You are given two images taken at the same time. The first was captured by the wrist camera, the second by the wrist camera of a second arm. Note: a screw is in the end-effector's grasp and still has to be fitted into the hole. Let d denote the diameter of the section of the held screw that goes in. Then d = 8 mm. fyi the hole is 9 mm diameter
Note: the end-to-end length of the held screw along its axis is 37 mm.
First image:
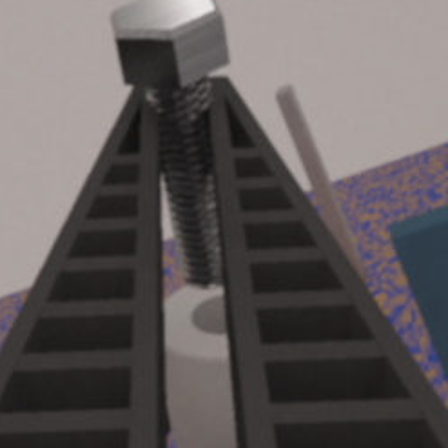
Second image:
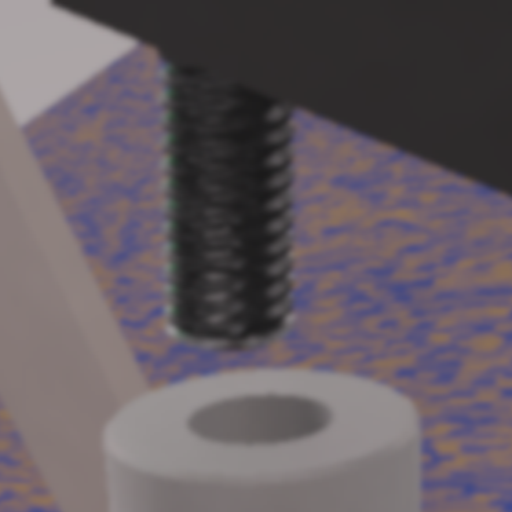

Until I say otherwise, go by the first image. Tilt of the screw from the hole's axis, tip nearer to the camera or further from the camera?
Further

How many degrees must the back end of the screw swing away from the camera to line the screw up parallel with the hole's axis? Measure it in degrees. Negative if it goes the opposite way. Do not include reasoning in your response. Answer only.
4
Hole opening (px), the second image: (260, 418)
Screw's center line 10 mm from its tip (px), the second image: (227, 163)

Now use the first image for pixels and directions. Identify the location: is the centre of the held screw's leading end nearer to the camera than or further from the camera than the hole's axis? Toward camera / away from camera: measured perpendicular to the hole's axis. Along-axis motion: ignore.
Further

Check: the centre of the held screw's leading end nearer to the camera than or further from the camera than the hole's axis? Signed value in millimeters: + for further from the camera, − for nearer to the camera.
1.2
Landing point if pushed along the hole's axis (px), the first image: (216, 309)
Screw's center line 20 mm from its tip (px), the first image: (186, 139)
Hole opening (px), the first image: (224, 314)
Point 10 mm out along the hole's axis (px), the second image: (252, 258)
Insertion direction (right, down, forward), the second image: [0.07, 0.89, 0.44]
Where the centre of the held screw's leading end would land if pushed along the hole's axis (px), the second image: (234, 421)
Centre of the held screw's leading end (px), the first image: (210, 272)

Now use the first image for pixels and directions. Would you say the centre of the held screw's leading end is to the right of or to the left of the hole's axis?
Left

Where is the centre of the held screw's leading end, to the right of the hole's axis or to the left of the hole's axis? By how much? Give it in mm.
1.0 mm left
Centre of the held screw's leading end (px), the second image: (229, 328)
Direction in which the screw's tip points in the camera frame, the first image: [0.19, 0.88, 0.44]

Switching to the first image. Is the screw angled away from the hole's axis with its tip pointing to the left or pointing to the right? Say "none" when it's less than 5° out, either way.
none
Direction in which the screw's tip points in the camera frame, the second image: [0.02, 0.87, 0.49]
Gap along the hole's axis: 5.9 mm

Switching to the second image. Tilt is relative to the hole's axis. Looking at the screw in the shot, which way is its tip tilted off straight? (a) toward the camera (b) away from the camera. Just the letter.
b

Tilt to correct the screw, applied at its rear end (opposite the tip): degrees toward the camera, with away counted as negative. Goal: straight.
-3°
